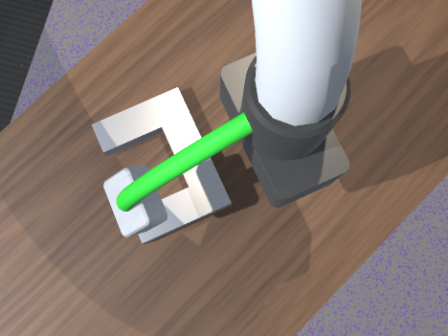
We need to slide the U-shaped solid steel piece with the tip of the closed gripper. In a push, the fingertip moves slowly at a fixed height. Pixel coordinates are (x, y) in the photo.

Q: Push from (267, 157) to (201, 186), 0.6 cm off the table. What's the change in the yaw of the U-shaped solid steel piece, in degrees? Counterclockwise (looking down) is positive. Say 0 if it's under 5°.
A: -17
